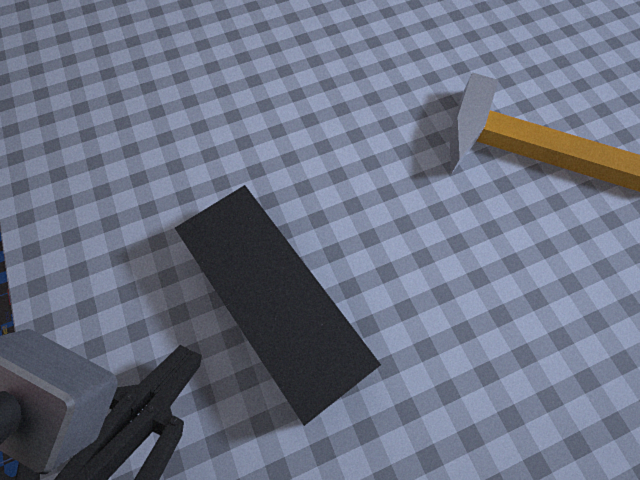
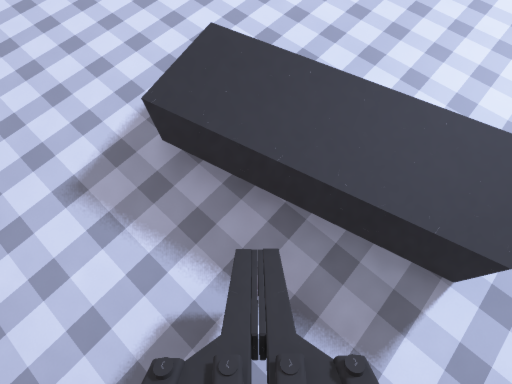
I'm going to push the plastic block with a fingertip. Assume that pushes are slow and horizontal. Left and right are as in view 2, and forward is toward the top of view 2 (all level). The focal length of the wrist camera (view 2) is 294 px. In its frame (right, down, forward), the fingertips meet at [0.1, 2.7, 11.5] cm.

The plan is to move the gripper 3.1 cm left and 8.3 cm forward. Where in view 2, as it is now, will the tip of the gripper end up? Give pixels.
[195, 97]

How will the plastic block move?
It slides, and turns clockwise by about 15° (seen from above).
